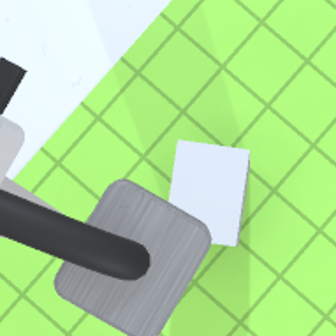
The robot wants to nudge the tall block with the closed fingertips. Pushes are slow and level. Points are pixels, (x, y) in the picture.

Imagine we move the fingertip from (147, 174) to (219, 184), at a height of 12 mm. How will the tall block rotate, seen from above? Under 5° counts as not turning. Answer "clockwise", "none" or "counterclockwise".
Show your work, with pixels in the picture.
In the picture, it goes mostly right.
The center of mass is at (210, 197). Projected to the push's height, it's at (213, 200).
The push's line passes above the center of mass.
Pushing right, above the center of mass, turns it clockwise.
Answer: clockwise
